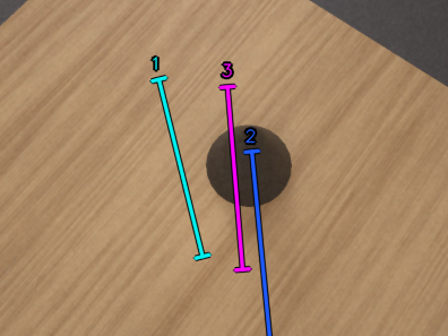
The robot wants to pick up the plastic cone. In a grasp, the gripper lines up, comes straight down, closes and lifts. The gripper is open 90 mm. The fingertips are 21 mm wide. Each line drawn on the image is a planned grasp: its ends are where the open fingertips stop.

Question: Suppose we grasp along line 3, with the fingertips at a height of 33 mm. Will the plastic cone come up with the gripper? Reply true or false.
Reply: true
